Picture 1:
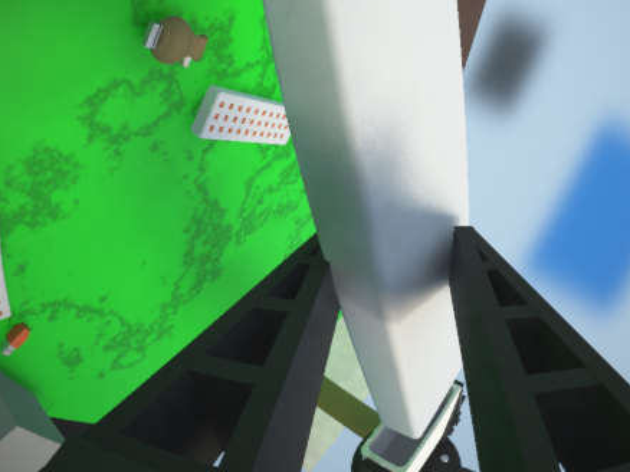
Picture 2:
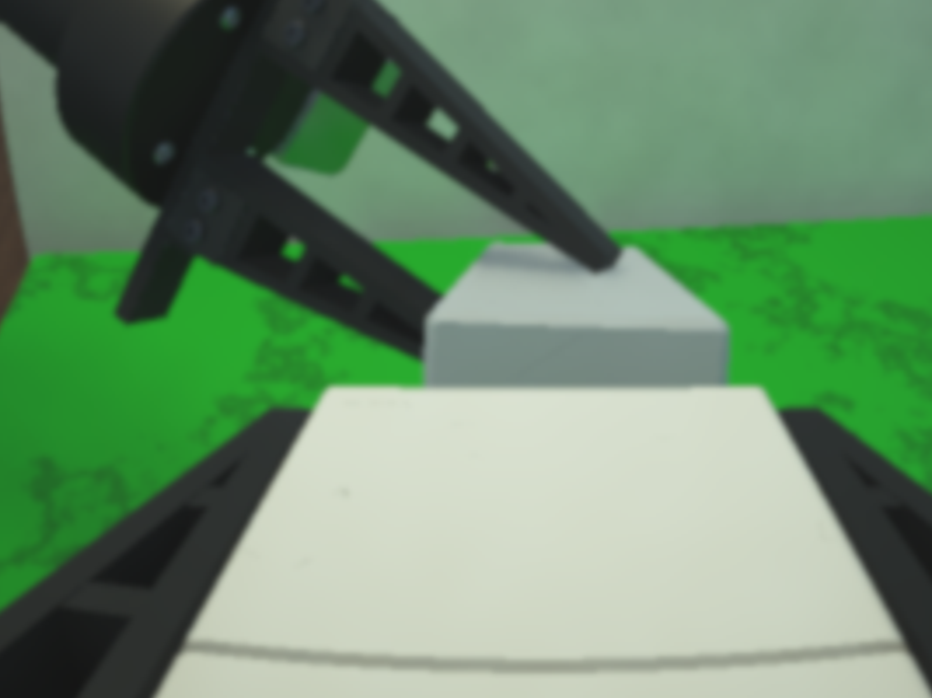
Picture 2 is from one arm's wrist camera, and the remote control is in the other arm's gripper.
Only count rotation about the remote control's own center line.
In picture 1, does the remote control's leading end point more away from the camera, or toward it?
away
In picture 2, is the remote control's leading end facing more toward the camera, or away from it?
toward
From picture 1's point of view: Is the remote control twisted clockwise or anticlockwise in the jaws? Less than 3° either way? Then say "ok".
clockwise
